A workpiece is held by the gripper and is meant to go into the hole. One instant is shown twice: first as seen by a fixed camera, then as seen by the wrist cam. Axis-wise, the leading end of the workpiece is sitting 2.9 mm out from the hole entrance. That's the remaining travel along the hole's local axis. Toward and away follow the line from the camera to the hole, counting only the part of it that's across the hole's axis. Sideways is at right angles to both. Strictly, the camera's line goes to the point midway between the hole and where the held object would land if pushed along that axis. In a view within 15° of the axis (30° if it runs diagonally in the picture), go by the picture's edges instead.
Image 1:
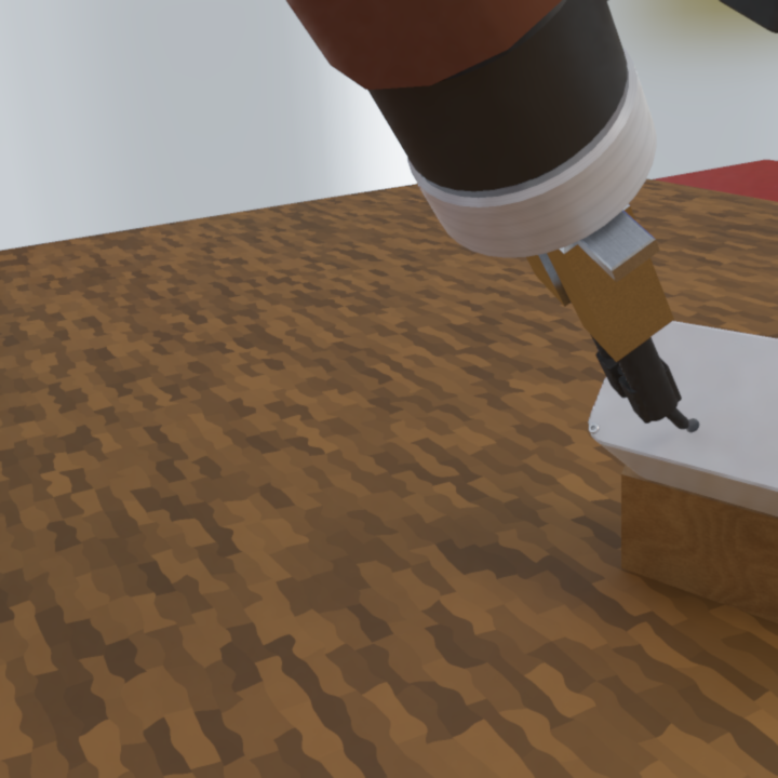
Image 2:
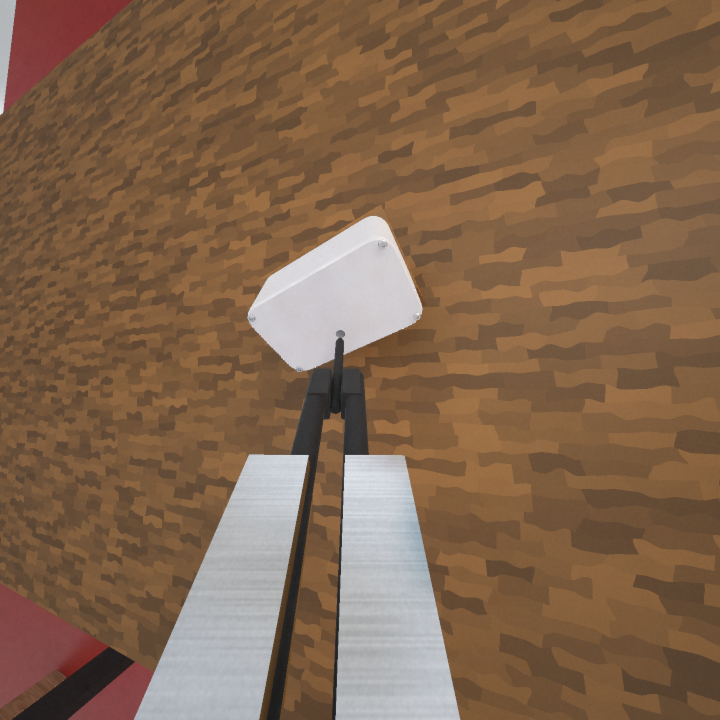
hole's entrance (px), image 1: (692, 425)
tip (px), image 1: (685, 426)
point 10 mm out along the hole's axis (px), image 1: (682, 416)
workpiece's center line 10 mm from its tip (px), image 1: (676, 416)
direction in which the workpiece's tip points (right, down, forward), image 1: [0.58, 0.39, 0.72]
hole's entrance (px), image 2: (340, 334)
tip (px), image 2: (340, 339)
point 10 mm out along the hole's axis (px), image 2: (339, 343)
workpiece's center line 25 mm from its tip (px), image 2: (338, 364)
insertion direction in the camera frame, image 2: [0.00, -0.65, 0.76]
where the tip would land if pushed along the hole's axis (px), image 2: (340, 336)
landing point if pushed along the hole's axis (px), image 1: (688, 428)
